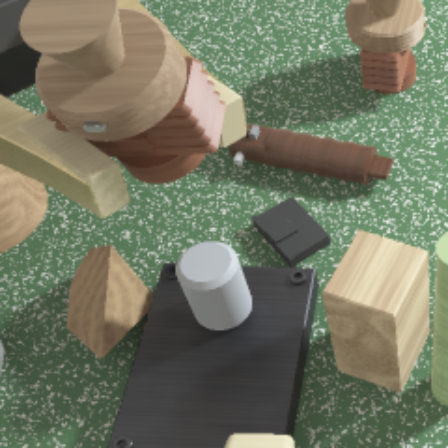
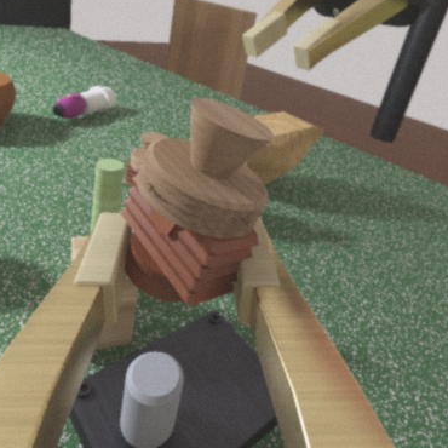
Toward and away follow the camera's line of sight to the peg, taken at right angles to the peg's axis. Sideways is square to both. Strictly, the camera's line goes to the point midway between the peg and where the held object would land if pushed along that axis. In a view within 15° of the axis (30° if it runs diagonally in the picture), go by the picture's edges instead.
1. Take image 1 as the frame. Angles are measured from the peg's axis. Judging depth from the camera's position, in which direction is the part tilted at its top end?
Toward the camera's position

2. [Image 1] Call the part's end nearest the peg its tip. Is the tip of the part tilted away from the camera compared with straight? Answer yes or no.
yes

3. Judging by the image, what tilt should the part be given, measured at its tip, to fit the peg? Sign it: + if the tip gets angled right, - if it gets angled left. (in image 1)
-11°

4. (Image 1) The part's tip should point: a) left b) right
a

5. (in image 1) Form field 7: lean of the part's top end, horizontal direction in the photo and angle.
Left, 11°

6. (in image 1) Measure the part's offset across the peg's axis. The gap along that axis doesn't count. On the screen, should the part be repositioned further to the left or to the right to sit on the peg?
It should be repositioned further to the left.

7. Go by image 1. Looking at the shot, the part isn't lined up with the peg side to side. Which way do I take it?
Left

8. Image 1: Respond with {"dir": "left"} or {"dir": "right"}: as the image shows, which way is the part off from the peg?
{"dir": "right"}

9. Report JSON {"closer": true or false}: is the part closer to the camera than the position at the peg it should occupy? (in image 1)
{"closer": false}

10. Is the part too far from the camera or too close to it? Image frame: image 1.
Too far from the camera, by 3.4 mm.
